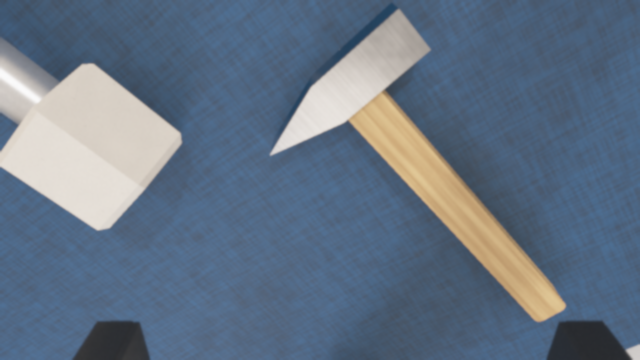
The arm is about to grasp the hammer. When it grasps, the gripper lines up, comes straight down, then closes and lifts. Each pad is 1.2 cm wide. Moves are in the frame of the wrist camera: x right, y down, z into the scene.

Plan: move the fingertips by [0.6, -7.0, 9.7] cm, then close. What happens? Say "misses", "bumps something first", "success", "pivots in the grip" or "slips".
success

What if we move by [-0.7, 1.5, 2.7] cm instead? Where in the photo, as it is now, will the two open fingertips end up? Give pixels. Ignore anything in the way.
[159, 357] and [478, 358]

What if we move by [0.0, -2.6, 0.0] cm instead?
[145, 223] and [551, 221]

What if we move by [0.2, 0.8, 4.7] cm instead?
[207, 313] and [481, 313]
